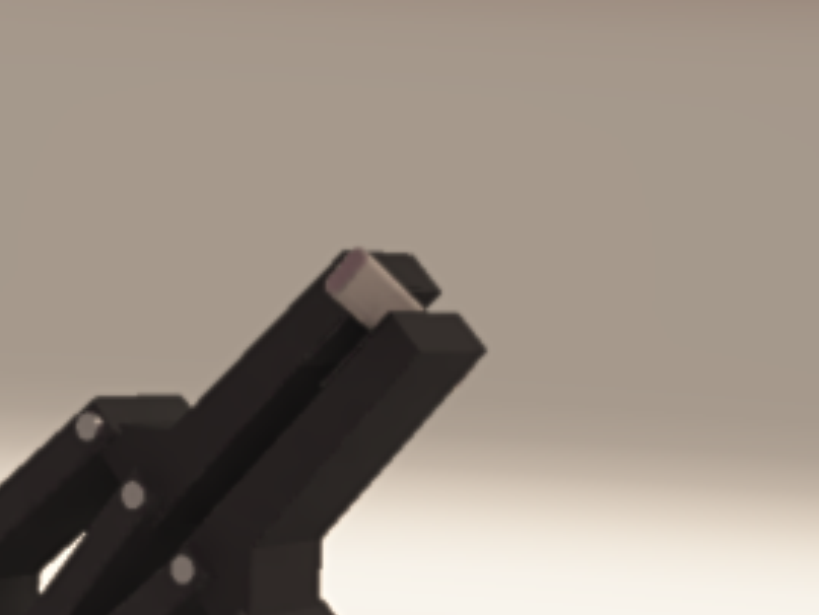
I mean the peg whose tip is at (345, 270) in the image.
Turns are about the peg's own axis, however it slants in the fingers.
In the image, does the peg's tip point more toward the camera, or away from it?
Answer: toward

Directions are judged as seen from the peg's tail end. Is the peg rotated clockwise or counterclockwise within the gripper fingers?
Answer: clockwise
